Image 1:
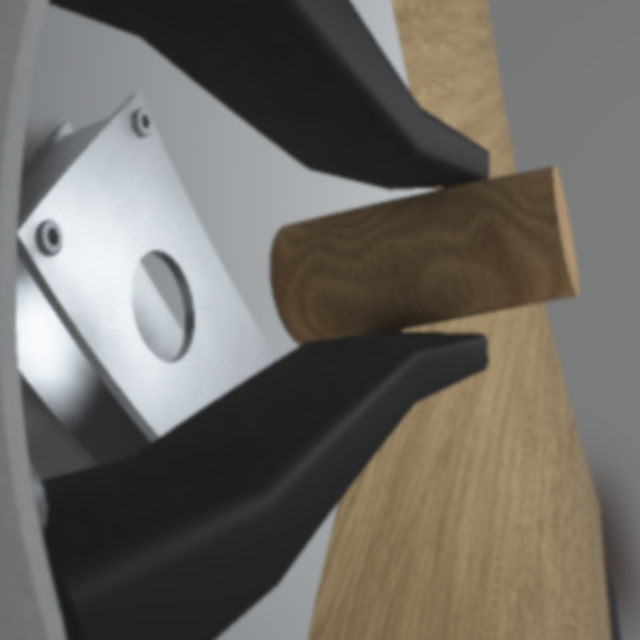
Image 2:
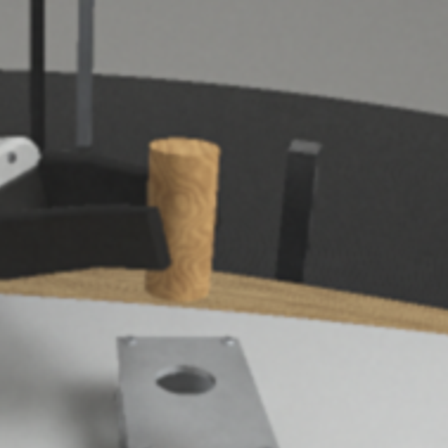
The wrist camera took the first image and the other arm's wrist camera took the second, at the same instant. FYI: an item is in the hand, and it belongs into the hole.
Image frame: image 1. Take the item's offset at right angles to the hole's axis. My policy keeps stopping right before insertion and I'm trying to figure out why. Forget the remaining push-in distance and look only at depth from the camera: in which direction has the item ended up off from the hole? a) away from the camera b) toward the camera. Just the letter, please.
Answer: b
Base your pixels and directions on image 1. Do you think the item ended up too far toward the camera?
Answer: Yes
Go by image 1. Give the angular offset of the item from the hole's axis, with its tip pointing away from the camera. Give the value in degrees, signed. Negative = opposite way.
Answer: 0
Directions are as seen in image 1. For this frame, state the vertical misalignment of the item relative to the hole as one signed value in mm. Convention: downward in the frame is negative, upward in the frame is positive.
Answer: -2.4 mm
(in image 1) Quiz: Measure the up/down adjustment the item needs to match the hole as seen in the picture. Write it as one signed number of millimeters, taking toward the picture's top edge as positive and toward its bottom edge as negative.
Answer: +2.4 mm
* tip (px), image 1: (299, 286)
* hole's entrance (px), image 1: (164, 306)
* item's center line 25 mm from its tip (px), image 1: (413, 261)
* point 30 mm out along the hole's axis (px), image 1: (271, 279)
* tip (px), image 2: (176, 288)
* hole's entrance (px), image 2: (185, 379)
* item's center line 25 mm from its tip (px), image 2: (180, 225)
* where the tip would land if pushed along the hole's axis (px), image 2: (171, 378)
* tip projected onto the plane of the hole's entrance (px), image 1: (154, 320)
